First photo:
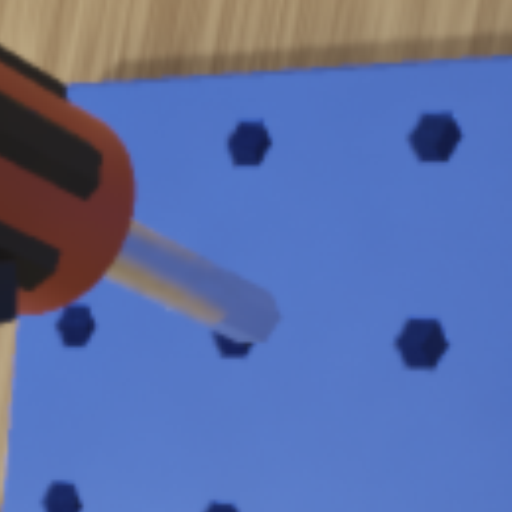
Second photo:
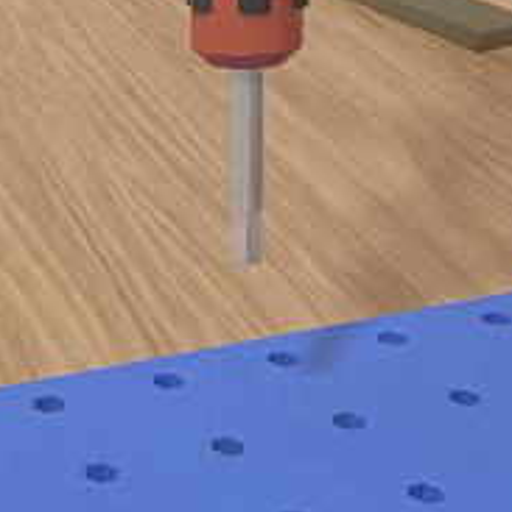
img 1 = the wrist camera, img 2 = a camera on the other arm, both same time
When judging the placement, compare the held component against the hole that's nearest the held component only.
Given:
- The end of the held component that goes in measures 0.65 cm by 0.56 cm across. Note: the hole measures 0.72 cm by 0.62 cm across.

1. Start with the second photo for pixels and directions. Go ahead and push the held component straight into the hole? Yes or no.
No. Swing the held component's tail end 5° to the right and 9° toward the viewer, pivoting on its tip. Then guide it straight in.
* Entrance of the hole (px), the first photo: (421, 343)
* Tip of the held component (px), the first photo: (256, 318)
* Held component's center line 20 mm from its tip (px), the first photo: (159, 269)
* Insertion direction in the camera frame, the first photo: [0.66, 0.10, 0.74]
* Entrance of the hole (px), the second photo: (229, 445)
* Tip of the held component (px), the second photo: (245, 260)
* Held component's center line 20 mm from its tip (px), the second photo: (246, 155)
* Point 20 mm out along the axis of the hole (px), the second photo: (237, 357)
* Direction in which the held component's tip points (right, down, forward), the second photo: [0.05, 0.95, 0.32]
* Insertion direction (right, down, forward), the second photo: [0.00, 0.88, 0.47]
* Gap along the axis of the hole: 41 mm
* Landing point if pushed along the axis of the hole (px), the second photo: (228, 445)
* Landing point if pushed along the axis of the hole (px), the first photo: (420, 343)
